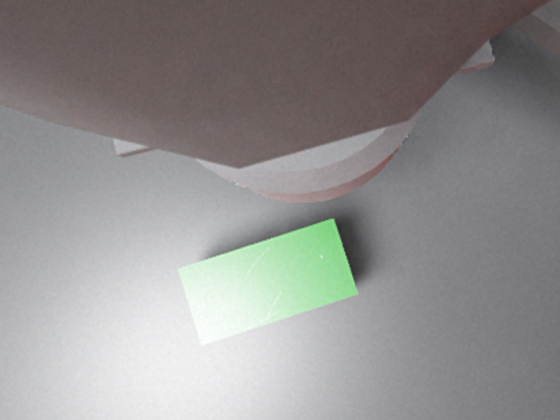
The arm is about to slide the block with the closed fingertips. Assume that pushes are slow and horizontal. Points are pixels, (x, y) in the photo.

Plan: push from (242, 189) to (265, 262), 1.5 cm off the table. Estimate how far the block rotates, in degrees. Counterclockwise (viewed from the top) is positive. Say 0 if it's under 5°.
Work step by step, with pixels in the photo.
In the photo, it goes mostly down.
The center of mass is at (272, 278).
The push's line passes through the center of mass.
Pushing down, through the center of mass, slides it with almost no turn.
Answer: 0
